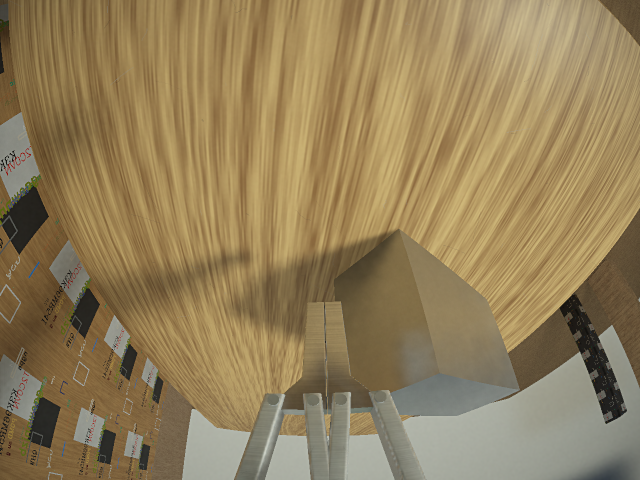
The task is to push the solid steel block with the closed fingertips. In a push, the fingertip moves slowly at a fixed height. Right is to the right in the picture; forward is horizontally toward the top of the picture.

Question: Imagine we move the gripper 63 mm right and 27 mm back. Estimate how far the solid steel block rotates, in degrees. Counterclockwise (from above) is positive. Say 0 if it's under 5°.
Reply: -14

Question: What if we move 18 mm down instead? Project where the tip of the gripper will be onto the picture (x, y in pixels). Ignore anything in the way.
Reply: (322, 279)

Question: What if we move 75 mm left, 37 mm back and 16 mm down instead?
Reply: (208, 315)

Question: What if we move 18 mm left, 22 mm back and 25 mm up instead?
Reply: (288, 372)
